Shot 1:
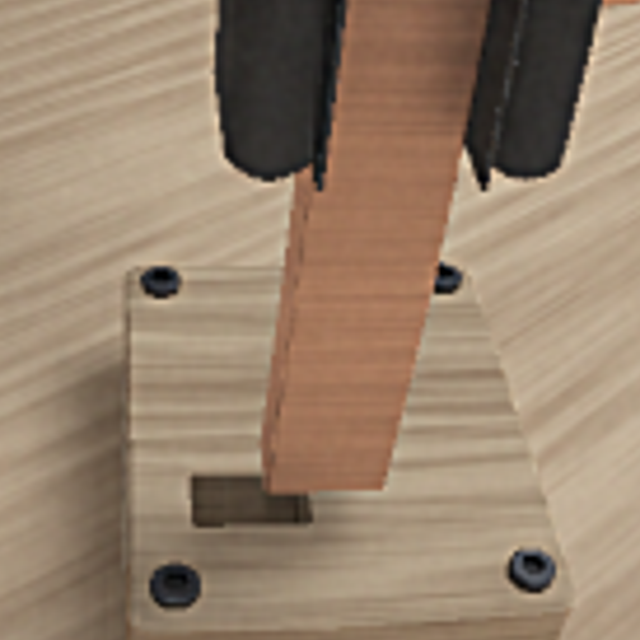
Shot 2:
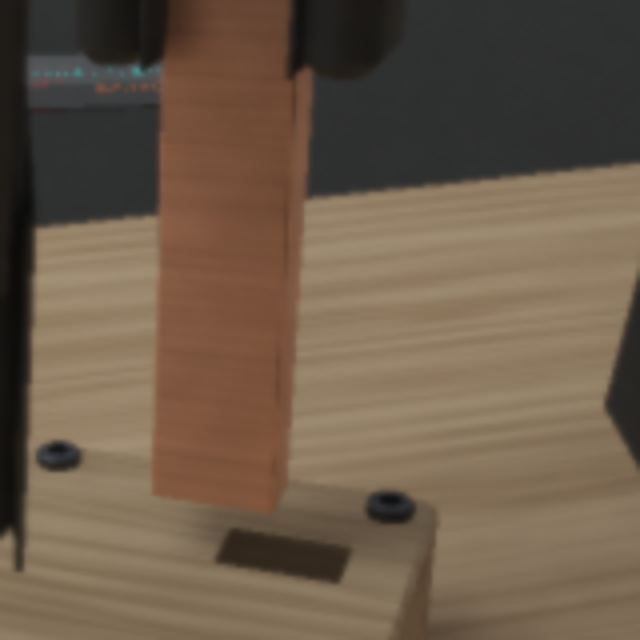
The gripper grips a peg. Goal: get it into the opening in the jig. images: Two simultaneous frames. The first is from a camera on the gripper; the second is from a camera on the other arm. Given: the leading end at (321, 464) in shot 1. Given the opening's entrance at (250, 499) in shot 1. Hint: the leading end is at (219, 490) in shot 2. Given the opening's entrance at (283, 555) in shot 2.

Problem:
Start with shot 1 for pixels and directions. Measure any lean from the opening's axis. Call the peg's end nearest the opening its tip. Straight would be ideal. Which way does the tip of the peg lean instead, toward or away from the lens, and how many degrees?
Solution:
Away from the lens, 3°

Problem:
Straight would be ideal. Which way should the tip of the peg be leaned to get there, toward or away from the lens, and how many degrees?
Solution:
Toward the lens, 3°

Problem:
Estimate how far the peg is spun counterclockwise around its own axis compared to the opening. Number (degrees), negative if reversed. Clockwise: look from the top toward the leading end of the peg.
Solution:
0

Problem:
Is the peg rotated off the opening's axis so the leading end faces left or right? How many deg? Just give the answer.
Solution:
Left, 1°
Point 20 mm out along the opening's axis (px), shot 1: (263, 385)
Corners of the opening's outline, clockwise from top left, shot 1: (188, 474), (305, 471), (313, 524), (191, 527)
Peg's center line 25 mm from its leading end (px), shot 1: (349, 318)
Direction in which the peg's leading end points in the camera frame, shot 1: [-0.01, 0.83, 0.56]
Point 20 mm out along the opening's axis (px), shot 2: (292, 402)
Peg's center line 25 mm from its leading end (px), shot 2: (228, 289)
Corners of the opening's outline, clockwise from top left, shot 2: (230, 527), (354, 547), (339, 584), (211, 562)
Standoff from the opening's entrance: 6.9 mm
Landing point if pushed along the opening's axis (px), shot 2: (217, 541)
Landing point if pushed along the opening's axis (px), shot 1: (315, 501)

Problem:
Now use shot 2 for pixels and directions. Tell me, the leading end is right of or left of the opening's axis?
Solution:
Left

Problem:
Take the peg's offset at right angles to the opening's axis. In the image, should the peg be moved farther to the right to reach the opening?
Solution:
Yes
